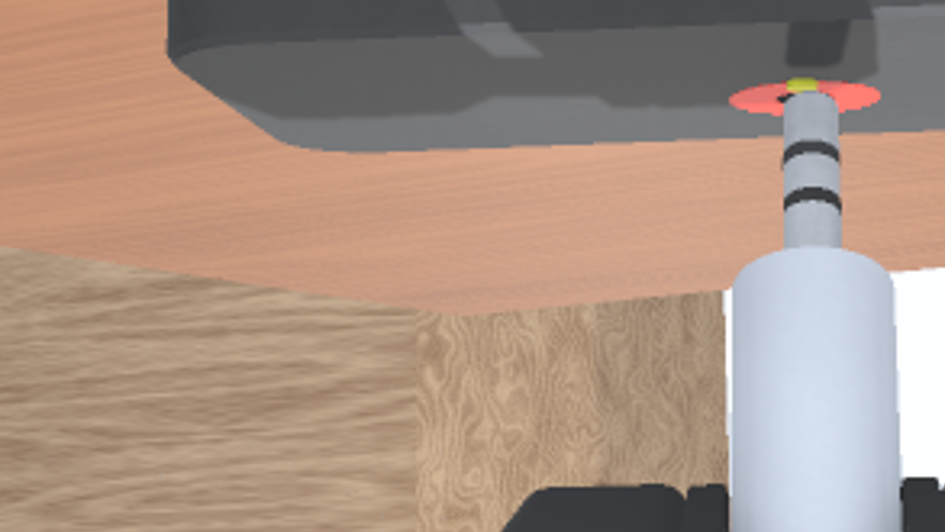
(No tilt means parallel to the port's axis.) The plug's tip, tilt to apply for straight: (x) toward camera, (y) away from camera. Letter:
x
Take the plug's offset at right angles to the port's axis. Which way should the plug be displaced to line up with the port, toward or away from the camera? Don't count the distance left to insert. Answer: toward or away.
away
